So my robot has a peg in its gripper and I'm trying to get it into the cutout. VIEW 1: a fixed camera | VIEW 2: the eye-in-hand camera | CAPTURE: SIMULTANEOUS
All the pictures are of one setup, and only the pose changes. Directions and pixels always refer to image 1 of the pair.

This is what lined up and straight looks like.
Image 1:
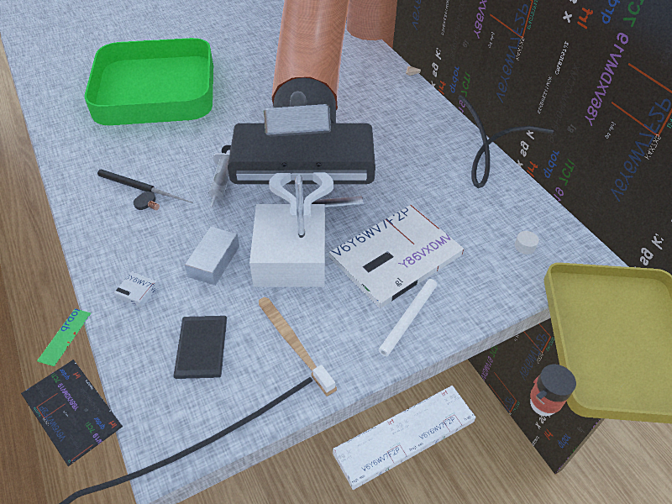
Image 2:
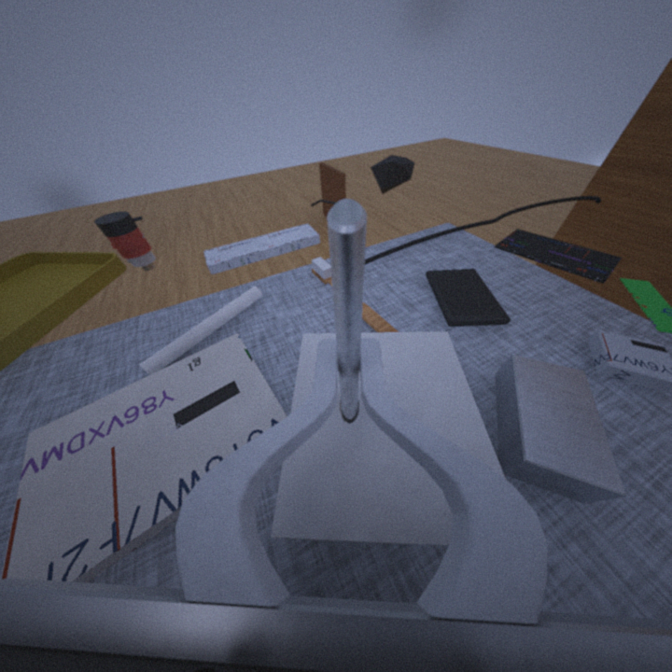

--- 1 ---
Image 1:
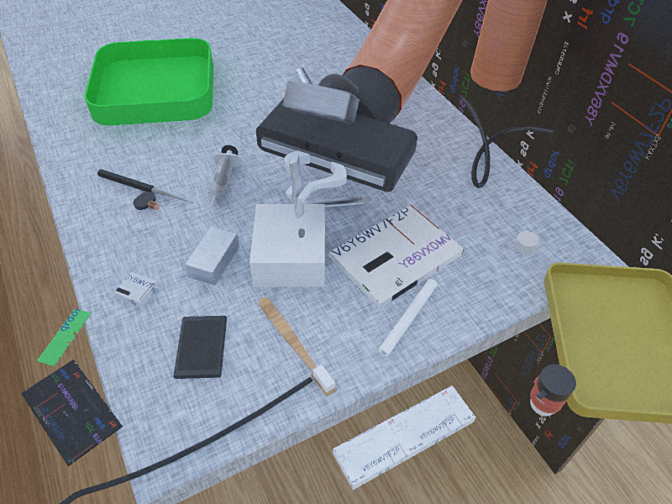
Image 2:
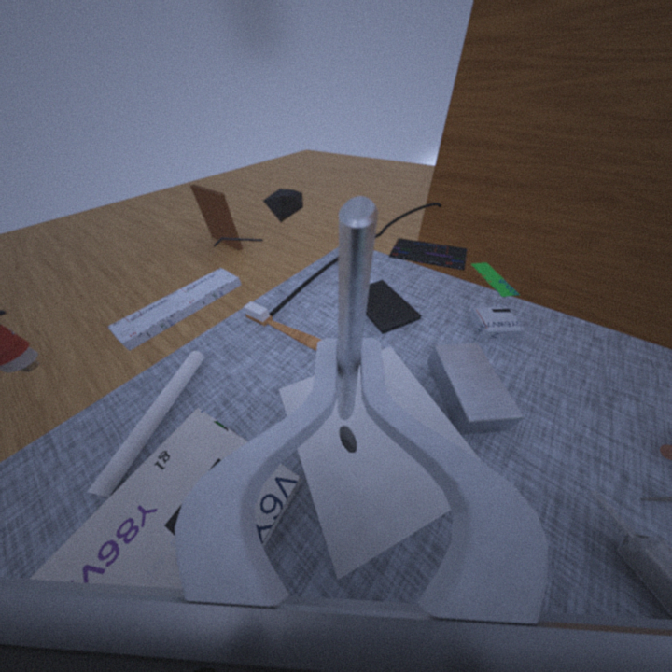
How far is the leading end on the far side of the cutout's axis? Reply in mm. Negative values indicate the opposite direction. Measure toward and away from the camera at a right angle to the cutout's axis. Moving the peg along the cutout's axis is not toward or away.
-2.9

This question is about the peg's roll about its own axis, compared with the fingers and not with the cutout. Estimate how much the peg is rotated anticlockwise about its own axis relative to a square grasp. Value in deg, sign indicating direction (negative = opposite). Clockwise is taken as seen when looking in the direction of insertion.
-6

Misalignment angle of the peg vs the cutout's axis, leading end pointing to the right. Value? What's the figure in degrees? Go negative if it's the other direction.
2

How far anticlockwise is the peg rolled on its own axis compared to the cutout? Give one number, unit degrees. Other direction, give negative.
-32
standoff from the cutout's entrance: 28.5 mm

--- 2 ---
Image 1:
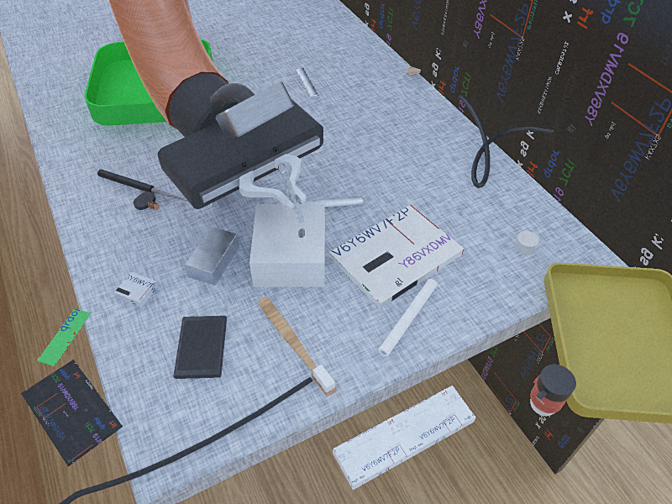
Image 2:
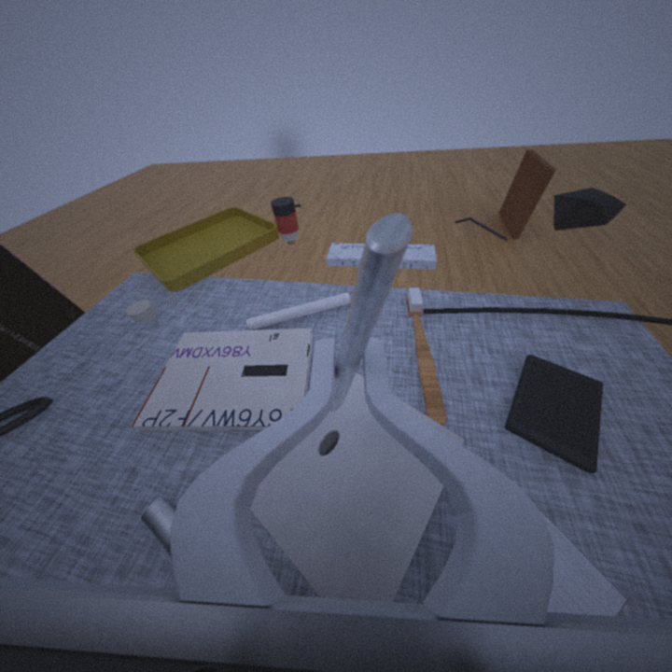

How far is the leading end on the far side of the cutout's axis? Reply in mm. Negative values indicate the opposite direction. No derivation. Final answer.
-10.3

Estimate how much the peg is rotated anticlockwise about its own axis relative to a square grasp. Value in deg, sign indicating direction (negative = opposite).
-26

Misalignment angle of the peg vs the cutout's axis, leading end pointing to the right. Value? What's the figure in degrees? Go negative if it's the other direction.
11

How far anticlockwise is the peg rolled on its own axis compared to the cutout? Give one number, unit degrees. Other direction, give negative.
12
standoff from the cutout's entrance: 30.2 mm

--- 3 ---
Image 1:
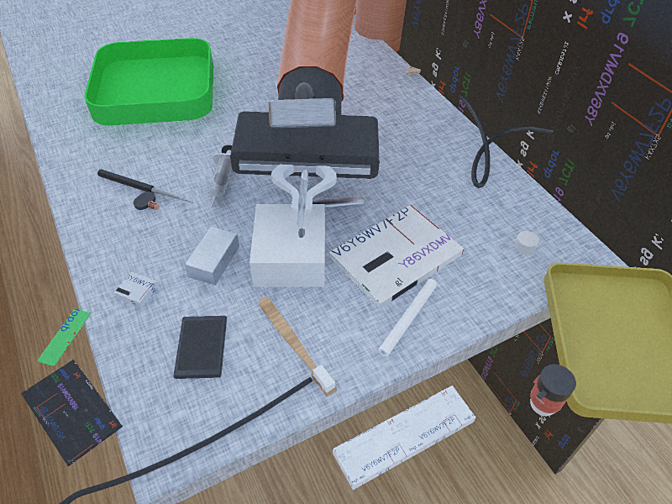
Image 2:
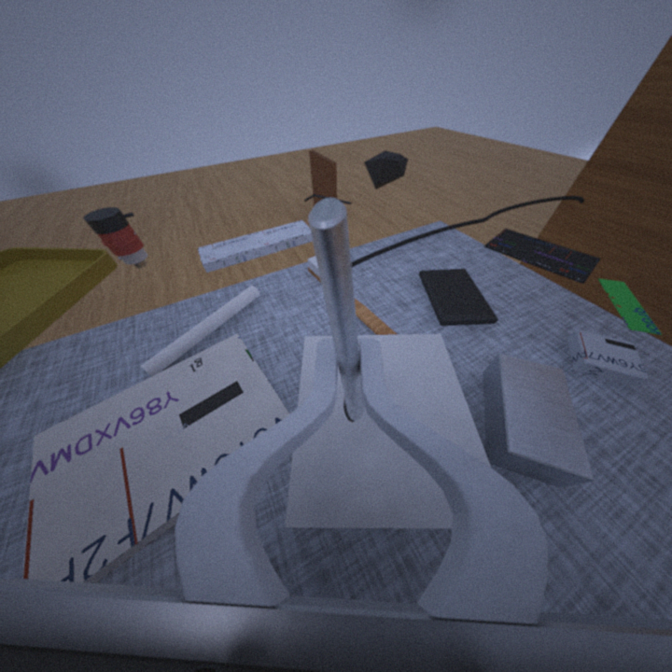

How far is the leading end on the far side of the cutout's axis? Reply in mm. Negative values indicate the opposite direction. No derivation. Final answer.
3.8

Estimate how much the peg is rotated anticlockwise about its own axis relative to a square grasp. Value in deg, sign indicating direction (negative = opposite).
0

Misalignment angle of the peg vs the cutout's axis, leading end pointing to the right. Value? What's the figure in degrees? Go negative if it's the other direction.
-6

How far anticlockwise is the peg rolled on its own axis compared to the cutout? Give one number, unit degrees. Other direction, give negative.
-2
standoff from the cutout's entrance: 9.5 mm

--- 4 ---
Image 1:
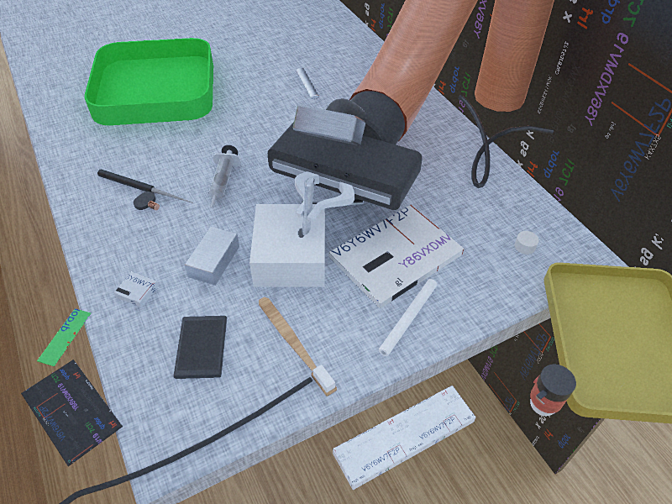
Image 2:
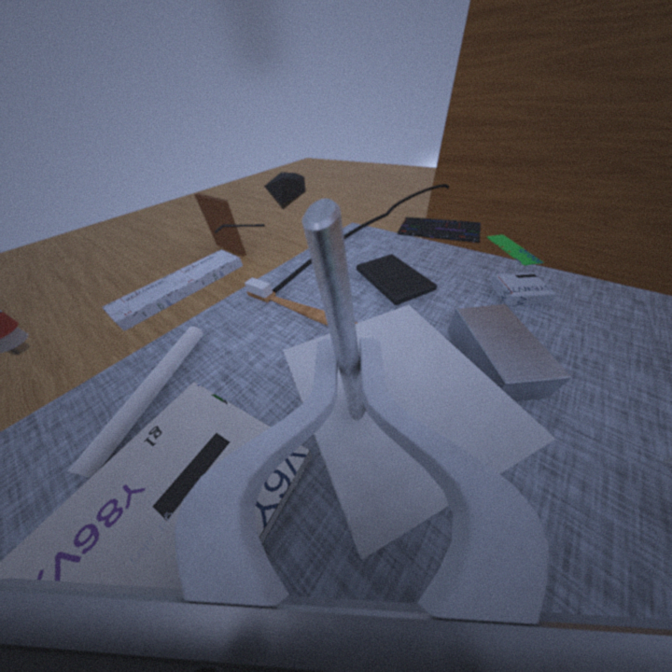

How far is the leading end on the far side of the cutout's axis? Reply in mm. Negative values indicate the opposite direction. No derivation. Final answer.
1.3

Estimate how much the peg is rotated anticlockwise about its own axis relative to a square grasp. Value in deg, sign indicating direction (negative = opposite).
-2

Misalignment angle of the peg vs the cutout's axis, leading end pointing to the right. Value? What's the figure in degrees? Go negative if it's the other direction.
-5

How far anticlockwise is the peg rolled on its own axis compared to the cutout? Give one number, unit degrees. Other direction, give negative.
-27
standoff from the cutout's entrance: 0.4 mm
